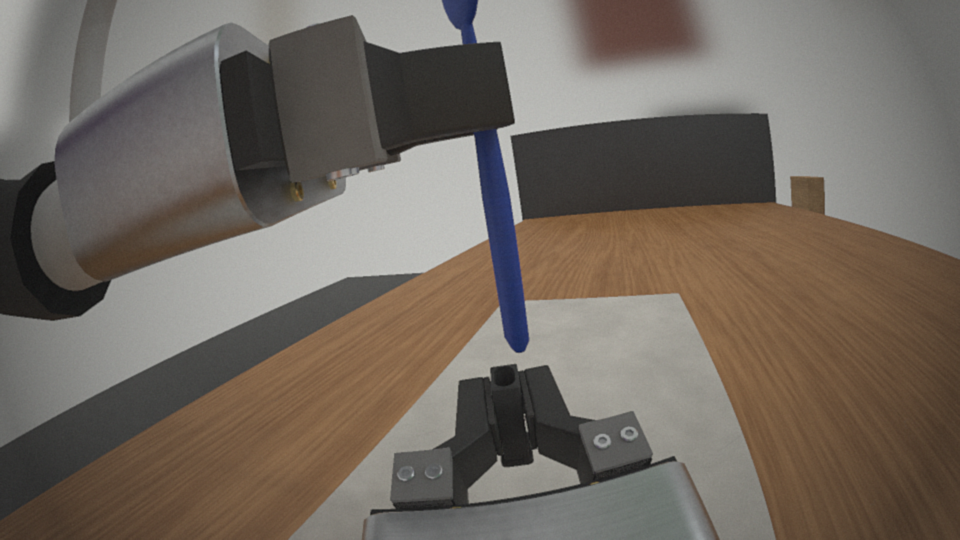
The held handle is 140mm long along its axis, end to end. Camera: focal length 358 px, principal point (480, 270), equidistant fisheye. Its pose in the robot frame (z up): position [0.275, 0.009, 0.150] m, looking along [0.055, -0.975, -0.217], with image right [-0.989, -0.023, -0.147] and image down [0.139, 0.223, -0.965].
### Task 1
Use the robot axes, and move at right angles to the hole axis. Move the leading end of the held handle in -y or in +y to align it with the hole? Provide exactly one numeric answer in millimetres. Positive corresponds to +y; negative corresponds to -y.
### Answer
+1
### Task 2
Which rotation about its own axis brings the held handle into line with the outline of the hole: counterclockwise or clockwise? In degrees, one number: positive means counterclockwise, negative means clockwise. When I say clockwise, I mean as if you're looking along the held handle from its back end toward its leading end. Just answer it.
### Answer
-24
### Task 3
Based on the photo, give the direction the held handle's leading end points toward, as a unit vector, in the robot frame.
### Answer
[-0.01, -0.12, -0.99]
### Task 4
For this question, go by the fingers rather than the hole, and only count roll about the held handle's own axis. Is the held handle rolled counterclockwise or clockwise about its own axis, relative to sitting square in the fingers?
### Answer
Counterclockwise
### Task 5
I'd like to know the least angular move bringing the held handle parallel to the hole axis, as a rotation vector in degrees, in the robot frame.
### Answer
[0, 0, 0]
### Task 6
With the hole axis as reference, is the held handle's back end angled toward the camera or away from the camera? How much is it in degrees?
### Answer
0°
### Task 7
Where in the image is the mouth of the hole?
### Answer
(504, 376)
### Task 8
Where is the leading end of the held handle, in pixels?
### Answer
(518, 348)
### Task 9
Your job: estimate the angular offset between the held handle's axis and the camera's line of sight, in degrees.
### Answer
57
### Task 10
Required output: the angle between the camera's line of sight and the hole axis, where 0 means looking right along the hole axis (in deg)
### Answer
54
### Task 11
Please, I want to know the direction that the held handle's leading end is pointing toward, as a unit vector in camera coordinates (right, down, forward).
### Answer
[0.16, 0.93, 0.33]
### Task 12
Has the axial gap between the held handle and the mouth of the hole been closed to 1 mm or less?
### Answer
No
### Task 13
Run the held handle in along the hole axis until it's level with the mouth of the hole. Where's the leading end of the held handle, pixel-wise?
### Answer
(521, 372)
